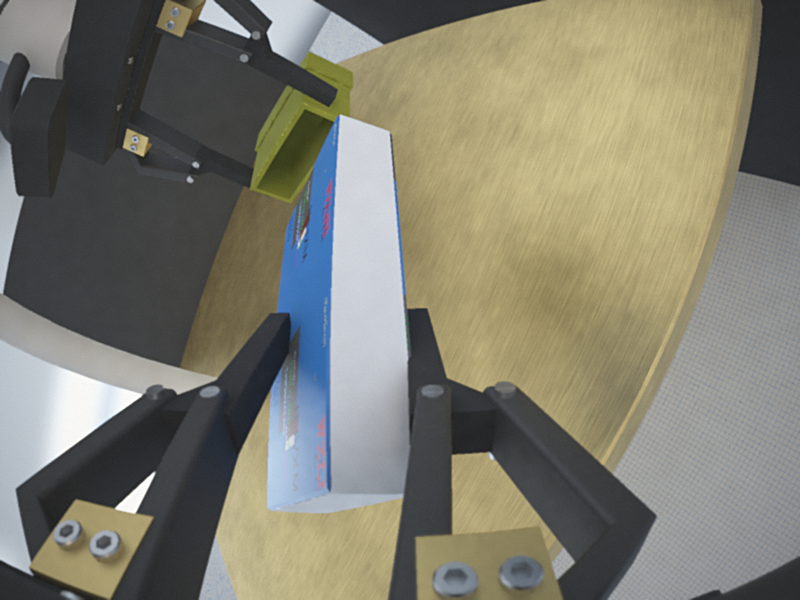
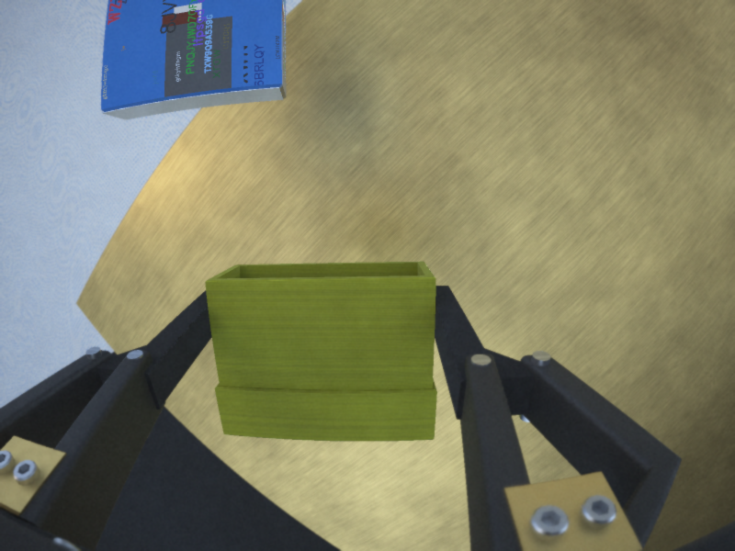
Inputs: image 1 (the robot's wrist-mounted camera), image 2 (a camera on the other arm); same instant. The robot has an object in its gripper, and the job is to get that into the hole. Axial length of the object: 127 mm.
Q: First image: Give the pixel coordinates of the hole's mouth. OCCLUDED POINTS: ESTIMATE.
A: (295, 158)
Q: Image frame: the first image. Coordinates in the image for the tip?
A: (333, 183)
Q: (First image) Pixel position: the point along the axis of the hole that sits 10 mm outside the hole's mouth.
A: (294, 169)
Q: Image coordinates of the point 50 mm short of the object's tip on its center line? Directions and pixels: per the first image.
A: (328, 279)
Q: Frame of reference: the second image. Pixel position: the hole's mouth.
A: (321, 270)
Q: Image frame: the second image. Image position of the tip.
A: (194, 103)
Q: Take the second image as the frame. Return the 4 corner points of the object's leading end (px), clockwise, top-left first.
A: (103, 113), (280, 87), (284, 99), (126, 119)
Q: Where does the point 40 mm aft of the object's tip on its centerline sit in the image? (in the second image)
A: (196, 6)
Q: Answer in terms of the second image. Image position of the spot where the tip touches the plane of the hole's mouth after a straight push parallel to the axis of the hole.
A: (200, 272)
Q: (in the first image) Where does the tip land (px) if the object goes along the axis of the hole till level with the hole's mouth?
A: (335, 102)
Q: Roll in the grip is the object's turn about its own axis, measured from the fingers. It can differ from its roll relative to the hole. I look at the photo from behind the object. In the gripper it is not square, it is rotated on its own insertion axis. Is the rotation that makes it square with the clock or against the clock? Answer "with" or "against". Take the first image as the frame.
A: against
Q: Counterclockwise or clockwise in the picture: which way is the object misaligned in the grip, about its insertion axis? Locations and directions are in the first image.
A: clockwise
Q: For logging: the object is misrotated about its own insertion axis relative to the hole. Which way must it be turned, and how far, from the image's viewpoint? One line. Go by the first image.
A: clockwise 9 degrees
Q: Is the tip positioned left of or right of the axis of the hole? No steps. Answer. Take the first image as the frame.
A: Right
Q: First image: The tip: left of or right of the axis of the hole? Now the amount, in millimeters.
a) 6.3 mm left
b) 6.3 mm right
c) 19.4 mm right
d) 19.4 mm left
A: c
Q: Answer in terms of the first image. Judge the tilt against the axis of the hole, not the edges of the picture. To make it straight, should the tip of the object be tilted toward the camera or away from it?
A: The tip should be tilted 2° toward the camera.
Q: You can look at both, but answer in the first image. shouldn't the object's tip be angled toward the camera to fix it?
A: yes
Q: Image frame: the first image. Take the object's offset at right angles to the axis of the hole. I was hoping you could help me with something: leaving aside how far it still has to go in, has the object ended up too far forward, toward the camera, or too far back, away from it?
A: forward
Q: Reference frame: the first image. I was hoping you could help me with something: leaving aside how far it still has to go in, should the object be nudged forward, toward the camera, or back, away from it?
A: back
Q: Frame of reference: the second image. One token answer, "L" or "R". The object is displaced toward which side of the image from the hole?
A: L
